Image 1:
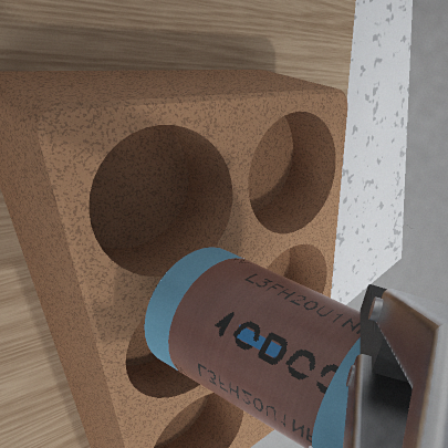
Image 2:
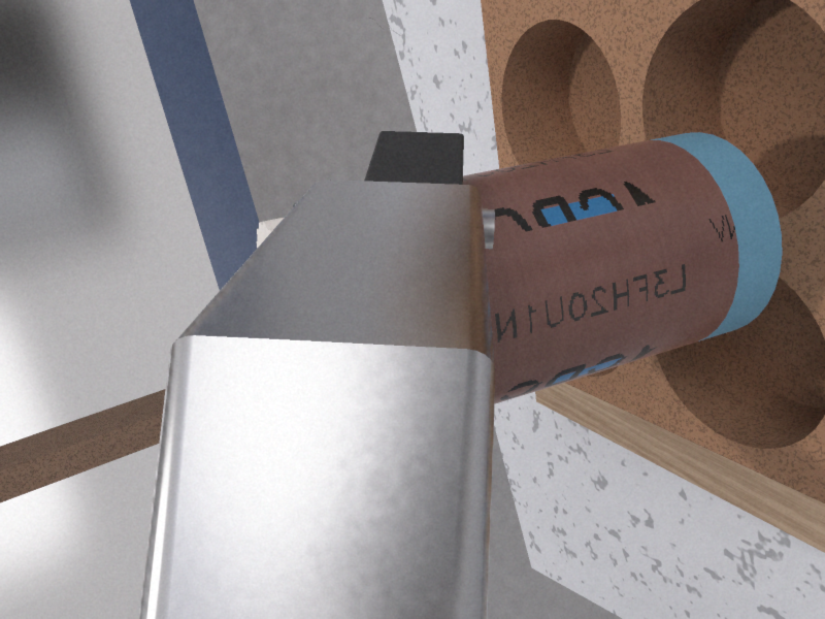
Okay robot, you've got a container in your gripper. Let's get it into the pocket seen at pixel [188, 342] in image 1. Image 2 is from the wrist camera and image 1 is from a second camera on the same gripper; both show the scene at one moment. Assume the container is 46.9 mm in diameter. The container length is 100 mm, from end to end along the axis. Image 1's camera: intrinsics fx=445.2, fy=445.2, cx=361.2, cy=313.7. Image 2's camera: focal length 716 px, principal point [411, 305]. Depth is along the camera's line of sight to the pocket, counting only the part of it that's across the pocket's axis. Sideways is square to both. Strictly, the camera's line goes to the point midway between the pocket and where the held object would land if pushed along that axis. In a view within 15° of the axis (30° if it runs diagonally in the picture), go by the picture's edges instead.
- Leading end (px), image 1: [195, 304]
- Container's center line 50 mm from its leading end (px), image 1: [302, 361]
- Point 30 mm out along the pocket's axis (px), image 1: [234, 377]
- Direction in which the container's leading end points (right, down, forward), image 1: [-0.86, -0.39, 0.34]
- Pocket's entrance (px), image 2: [730, 113]
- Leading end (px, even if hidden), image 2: [705, 232]
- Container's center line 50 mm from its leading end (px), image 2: [518, 279]
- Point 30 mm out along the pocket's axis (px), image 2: [636, 139]
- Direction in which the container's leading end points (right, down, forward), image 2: [0.92, -0.23, 0.31]
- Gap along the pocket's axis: 10.7 mm
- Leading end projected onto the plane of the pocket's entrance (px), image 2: [735, 221]
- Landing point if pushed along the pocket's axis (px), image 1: [178, 293]
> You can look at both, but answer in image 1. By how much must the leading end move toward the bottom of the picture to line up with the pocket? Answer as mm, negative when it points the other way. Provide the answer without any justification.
13.6
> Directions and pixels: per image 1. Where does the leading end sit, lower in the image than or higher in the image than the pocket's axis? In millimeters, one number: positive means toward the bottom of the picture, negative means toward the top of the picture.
-13.6
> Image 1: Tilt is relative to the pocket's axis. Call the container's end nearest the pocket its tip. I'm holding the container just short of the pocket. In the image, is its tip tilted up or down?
Down
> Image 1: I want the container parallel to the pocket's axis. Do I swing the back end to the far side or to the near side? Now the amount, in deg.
Near side, 6°
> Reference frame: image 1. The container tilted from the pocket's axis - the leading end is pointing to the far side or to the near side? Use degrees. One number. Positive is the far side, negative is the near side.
-6
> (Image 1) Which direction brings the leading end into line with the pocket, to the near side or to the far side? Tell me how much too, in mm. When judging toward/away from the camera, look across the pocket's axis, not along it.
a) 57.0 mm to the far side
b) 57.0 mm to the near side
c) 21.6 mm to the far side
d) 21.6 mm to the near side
c
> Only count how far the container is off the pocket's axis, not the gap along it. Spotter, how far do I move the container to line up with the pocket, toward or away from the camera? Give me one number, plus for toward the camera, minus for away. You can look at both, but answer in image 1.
-21.6 mm
